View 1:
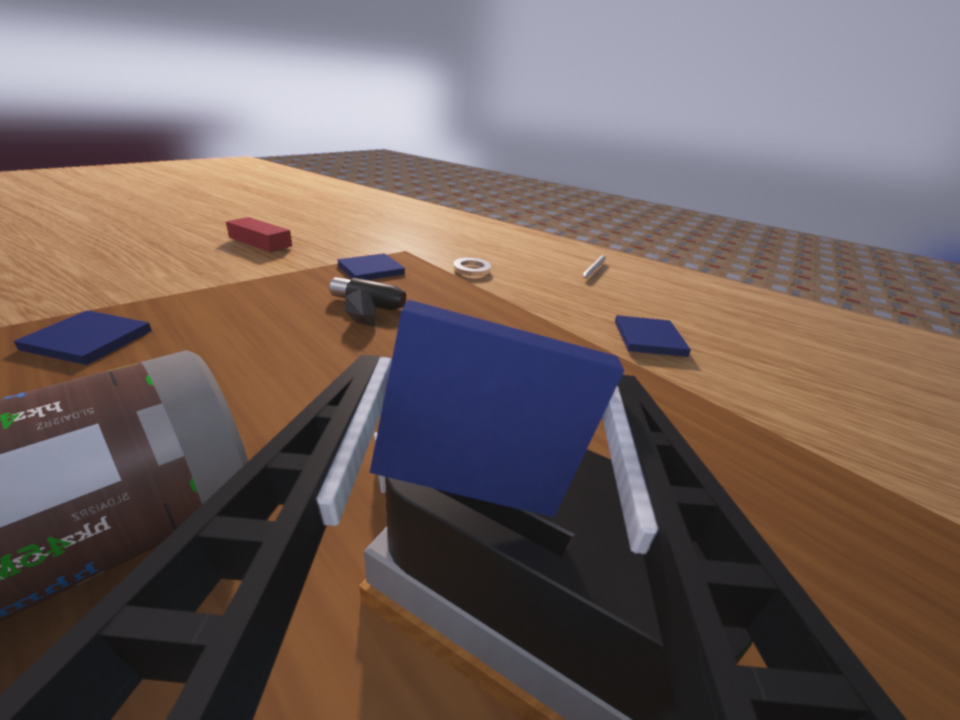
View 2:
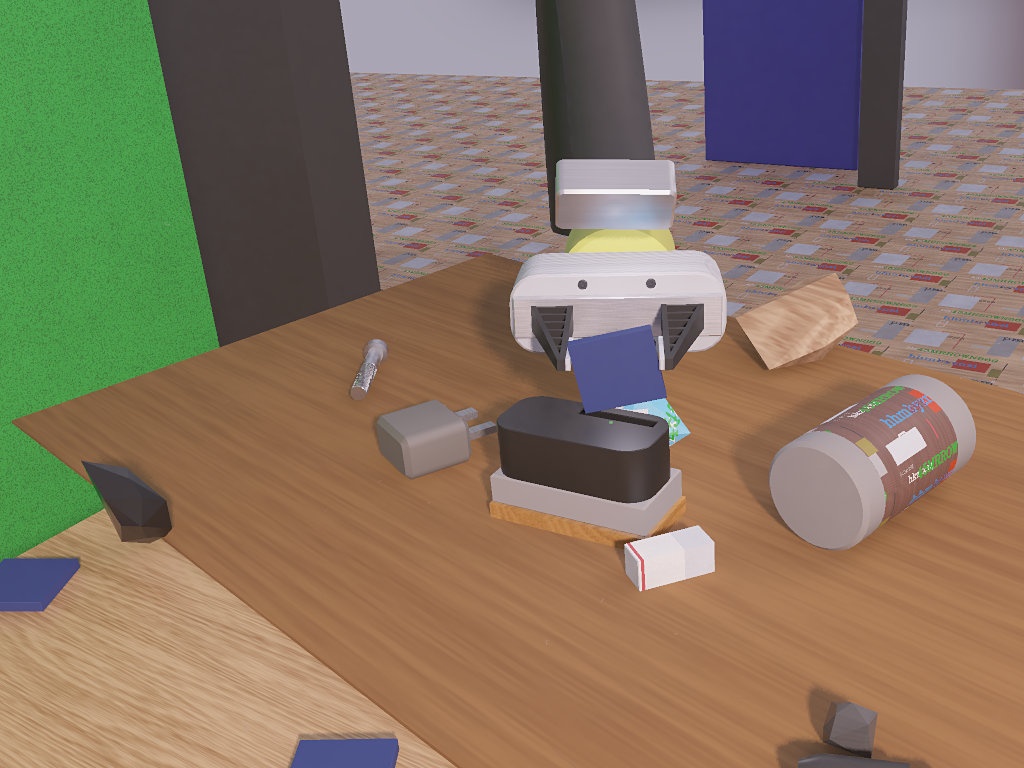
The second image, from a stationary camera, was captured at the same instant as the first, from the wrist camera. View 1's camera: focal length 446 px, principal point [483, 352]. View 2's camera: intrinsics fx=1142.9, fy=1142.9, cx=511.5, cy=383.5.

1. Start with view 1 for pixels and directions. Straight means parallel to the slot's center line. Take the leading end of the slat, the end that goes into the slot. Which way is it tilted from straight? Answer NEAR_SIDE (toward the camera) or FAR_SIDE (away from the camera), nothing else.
NEAR_SIDE
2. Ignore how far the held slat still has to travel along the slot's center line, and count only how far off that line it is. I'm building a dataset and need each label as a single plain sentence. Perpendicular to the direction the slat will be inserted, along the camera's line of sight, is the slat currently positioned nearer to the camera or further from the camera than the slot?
It is positioned nearer to the camera.
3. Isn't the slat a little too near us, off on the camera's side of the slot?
Yes
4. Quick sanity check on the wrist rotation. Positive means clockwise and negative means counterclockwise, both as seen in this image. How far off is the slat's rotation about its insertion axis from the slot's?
-26°
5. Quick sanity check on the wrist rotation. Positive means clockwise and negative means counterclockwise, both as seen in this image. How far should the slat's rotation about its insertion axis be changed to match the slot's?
26°
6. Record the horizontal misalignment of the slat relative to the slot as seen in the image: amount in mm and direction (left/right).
4 mm left
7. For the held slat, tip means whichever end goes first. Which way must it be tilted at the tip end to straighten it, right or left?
right
